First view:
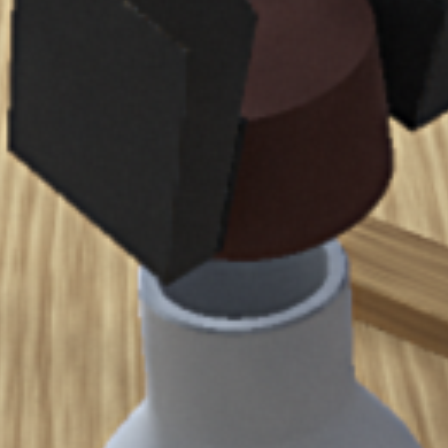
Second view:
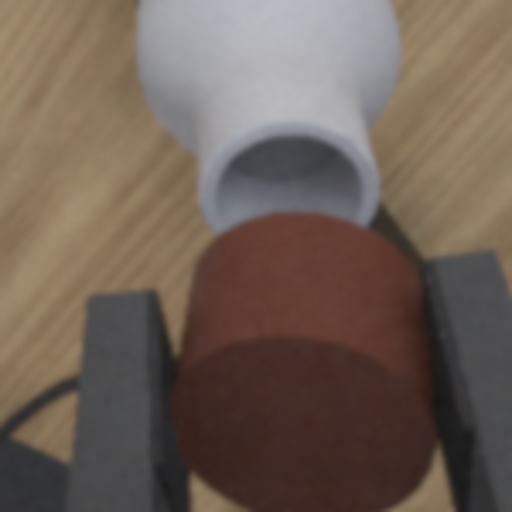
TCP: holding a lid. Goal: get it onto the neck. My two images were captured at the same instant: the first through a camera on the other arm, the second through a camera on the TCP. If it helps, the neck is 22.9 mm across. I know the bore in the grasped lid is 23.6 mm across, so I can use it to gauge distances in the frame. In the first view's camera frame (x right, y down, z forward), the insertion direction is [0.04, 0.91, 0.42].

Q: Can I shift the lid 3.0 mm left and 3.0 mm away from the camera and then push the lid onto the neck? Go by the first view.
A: Not yet. Swing the lid's rear end 5.8° right and 6.6° away from the camera, pivoting on its leading end. Then make that move, and slide it straight on.
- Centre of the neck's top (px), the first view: [243, 267]
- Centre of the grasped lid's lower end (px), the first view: [266, 175]
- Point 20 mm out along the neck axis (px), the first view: [231, 106]
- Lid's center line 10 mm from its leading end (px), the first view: [251, 99]
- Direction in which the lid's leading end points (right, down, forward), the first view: [0.13, 0.84, 0.52]
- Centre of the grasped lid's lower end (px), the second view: [305, 300]
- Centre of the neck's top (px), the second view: [289, 195]
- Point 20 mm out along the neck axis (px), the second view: [307, 317]
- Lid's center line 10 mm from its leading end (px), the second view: [302, 372]
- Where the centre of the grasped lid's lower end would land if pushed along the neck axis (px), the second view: [294, 222]
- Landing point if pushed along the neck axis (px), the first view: [272, 281]
